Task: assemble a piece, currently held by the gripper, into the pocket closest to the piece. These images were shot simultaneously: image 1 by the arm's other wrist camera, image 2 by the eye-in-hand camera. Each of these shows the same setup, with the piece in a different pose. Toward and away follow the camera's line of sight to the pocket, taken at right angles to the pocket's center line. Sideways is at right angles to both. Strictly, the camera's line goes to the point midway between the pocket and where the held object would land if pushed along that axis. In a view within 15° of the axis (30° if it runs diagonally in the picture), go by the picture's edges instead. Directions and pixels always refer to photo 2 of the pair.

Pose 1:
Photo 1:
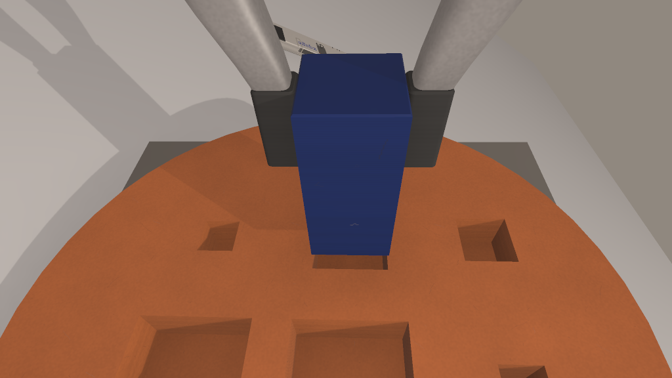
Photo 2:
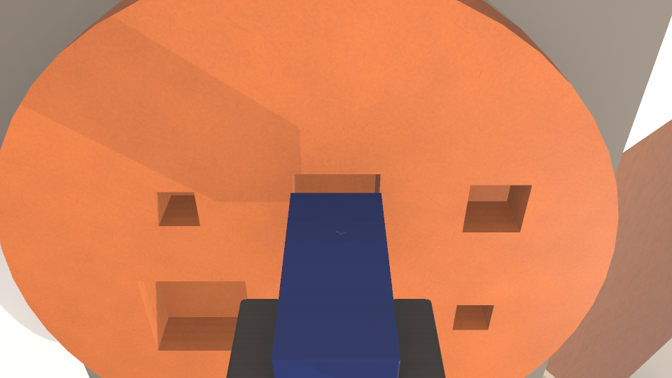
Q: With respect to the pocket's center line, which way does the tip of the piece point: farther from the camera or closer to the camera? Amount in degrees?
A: 0 degrees

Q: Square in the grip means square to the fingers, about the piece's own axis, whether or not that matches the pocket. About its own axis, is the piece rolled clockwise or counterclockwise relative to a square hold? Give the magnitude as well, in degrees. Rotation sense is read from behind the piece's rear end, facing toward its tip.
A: 0 degrees

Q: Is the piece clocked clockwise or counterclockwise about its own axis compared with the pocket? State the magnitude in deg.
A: 0 degrees

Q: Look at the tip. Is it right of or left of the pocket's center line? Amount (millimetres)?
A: 0.0 mm

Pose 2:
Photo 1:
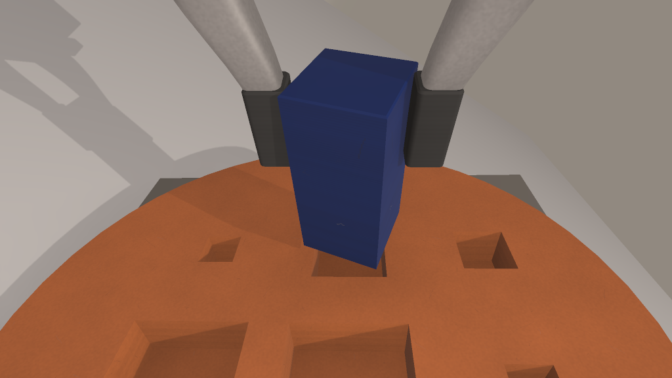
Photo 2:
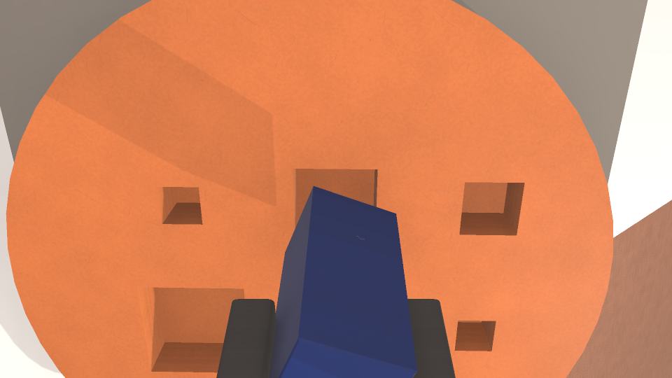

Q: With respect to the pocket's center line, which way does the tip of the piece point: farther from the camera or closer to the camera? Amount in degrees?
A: closer, 8 degrees

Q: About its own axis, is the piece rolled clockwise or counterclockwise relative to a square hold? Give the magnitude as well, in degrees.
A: clockwise, 21 degrees

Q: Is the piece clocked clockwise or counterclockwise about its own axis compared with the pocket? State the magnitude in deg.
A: clockwise, 21 degrees

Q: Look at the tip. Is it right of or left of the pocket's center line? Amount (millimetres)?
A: right, 1.6 mm

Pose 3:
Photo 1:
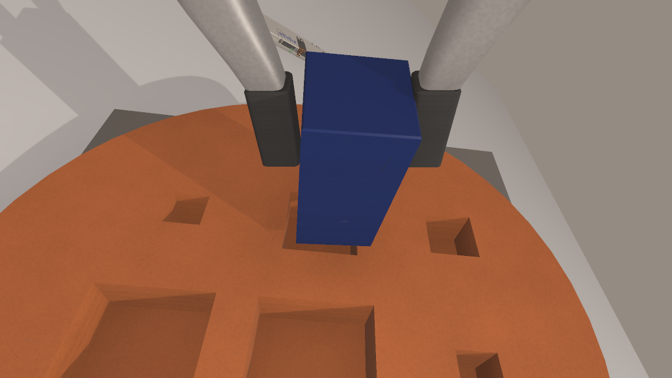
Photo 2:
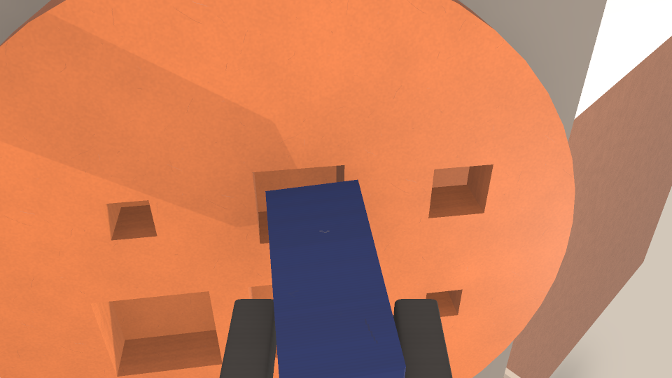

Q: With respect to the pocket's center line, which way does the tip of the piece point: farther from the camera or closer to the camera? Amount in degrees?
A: closer, 9 degrees

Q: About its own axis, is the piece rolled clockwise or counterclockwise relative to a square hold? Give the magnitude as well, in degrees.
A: counterclockwise, 2 degrees

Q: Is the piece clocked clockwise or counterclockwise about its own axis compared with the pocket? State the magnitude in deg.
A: counterclockwise, 3 degrees

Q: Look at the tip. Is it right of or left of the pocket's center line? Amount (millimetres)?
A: right, 3.4 mm

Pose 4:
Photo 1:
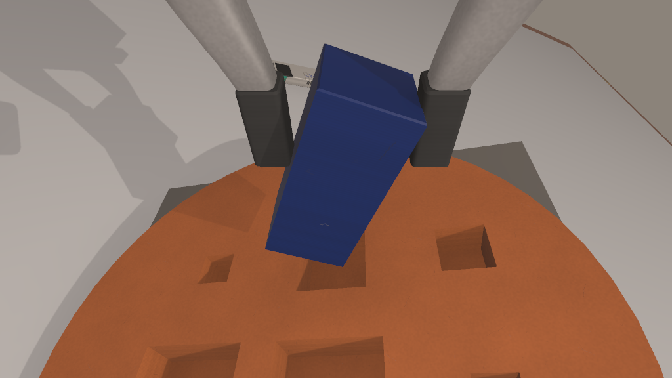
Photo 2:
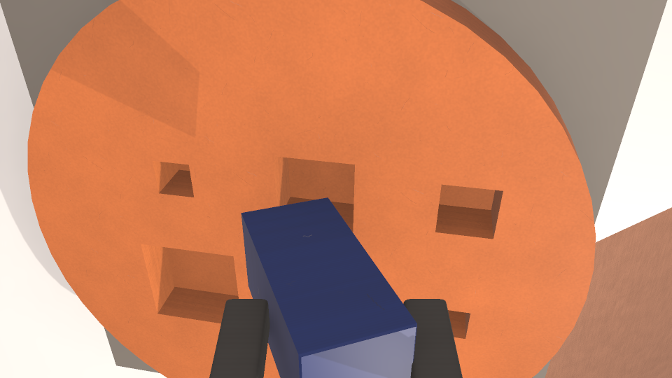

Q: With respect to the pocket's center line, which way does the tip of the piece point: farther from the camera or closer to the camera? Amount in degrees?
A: farther, 16 degrees

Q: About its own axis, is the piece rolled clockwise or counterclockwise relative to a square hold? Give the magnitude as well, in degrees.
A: 0 degrees

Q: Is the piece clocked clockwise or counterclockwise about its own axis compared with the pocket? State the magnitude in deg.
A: 0 degrees

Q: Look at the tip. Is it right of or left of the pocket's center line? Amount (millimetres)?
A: left, 2.1 mm

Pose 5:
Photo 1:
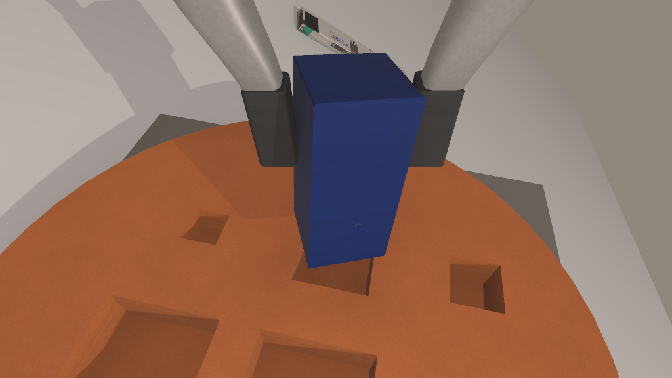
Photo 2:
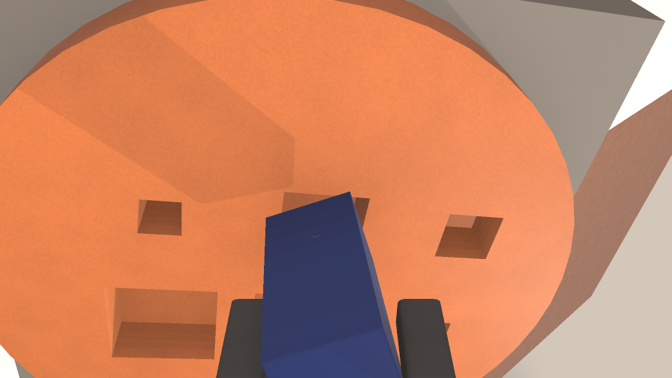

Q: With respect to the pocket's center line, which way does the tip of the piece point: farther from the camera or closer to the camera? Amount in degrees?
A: farther, 8 degrees

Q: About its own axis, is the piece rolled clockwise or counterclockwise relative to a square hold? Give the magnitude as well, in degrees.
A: counterclockwise, 17 degrees

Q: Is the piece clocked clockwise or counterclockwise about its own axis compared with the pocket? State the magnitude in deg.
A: counterclockwise, 25 degrees

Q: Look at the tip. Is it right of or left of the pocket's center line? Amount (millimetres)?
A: left, 0.4 mm
